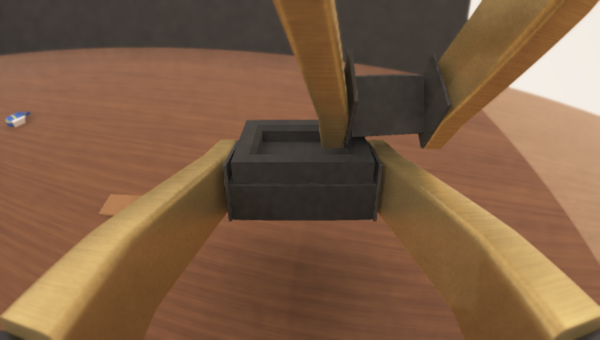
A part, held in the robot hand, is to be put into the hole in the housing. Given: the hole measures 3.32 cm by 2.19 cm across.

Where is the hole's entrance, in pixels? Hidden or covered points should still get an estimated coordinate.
x=302, y=138
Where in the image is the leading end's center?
x=383, y=131
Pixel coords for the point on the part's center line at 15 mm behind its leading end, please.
x=382, y=92
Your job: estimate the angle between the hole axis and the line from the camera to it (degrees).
65
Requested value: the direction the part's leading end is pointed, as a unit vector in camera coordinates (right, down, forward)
[0.07, 0.96, 0.29]
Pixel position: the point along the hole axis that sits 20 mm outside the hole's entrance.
x=302, y=87
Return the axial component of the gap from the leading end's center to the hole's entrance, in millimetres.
3.0
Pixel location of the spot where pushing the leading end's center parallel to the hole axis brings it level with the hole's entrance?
x=382, y=138
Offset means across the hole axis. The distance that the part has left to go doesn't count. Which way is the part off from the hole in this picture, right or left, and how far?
Right, 30.7 mm
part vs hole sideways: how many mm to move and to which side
30.7 mm, left
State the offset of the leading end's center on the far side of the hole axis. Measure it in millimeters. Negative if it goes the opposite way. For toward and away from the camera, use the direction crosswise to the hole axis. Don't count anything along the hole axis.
4.9
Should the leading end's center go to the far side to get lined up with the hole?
no
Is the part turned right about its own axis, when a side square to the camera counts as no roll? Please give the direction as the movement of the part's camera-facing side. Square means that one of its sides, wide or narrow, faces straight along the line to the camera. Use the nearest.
yes
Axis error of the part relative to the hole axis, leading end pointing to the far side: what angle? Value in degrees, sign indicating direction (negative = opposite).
-13
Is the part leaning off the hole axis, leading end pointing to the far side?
no
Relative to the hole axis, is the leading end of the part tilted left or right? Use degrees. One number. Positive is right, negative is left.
6
